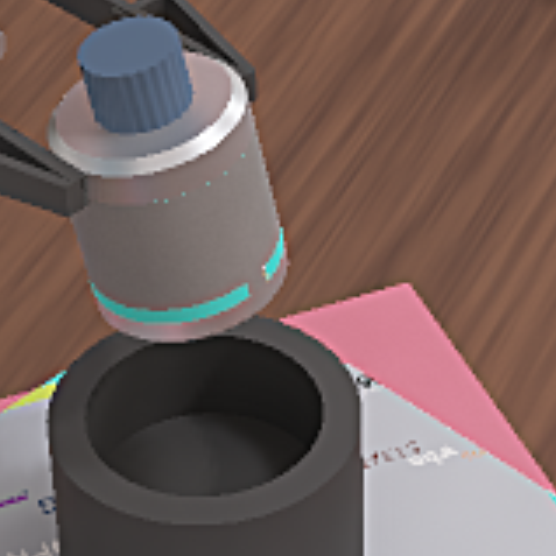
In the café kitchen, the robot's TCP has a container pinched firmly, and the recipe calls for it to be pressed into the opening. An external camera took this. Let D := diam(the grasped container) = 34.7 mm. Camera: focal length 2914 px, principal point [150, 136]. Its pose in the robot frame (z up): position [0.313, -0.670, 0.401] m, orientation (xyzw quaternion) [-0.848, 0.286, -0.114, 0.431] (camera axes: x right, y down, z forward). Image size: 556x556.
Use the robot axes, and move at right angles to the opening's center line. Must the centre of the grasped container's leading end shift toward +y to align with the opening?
no
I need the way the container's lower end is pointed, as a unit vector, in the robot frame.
[0.12, -0.12, -0.99]
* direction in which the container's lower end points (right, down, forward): [0.22, 0.79, 0.57]
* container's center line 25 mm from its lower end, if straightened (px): [187, 173]
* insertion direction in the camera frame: [0.05, 0.80, 0.60]
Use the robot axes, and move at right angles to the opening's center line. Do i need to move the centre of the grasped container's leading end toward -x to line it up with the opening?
yes
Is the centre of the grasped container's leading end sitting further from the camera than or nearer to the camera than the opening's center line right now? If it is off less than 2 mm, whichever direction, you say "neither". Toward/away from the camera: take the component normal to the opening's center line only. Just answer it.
further
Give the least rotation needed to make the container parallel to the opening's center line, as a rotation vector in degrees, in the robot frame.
[7, 7, 0]
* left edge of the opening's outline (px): [84, 419]
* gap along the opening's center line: 26 mm
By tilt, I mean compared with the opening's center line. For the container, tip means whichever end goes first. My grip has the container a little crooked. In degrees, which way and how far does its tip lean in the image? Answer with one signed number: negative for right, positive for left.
-10°
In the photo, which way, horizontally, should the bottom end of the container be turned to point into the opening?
Left
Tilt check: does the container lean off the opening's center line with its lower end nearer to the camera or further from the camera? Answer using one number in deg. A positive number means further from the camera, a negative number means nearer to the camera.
-2
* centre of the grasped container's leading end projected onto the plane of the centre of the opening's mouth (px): [200, 393]
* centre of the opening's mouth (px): [204, 413]
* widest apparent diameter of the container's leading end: 173 px
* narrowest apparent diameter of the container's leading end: 106 px
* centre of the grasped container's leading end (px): [193, 285]
